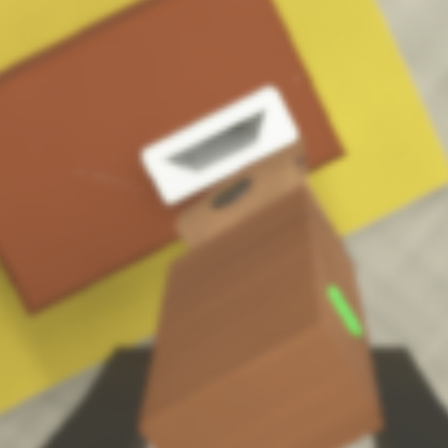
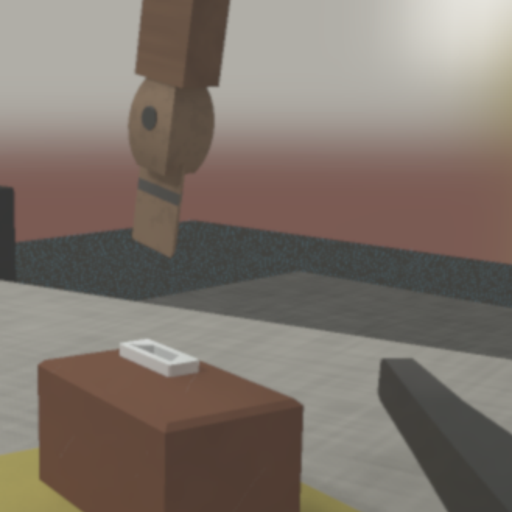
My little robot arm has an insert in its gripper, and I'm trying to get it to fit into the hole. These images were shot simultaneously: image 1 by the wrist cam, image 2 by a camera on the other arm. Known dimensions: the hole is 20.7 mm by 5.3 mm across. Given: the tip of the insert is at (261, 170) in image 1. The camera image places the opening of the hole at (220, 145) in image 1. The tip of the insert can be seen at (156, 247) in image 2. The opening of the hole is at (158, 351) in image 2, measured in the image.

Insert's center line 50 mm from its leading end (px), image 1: (261, 282)
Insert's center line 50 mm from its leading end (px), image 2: (179, 50)
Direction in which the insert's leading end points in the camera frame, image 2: [-0.09, 0.93, 0.35]
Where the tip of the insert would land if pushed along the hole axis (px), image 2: (155, 349)
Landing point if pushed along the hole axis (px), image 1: (235, 143)

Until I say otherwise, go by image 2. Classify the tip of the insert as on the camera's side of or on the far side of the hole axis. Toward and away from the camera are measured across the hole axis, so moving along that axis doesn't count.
Far side

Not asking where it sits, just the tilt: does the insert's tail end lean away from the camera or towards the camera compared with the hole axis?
Towards

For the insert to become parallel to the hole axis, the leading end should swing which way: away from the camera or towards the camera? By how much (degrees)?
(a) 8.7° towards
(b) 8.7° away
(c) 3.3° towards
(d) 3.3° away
a

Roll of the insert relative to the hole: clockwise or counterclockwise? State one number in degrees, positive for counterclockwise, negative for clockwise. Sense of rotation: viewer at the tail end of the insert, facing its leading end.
6.1

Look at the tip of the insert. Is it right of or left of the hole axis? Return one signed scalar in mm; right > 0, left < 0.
-0.6

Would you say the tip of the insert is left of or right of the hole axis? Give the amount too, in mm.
Left, 0.6 mm

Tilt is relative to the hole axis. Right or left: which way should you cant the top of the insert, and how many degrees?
Left, 6.0 degrees

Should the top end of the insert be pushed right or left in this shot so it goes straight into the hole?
Left.
